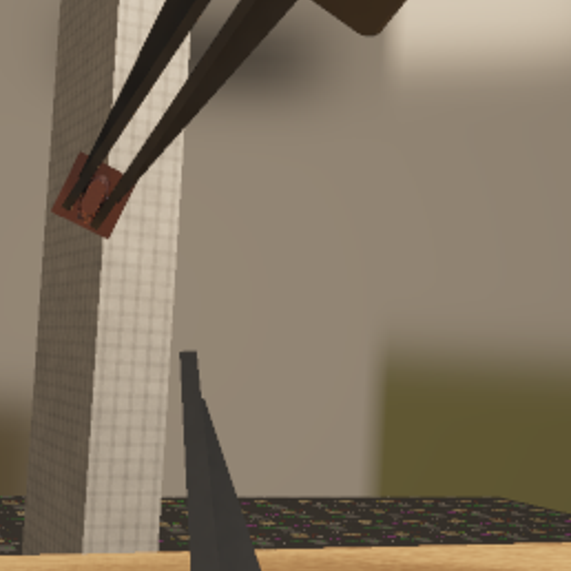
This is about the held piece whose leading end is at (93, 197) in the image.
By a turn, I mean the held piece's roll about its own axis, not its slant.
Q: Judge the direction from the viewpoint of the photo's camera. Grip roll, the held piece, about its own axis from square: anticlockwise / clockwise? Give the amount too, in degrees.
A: Anticlockwise, 8°

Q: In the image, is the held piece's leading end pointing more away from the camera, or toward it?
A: Toward

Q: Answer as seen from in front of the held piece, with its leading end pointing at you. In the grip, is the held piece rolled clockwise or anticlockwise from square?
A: Anticlockwise

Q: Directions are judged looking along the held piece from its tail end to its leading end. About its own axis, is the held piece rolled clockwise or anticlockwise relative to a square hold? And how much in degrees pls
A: Clockwise, 8°
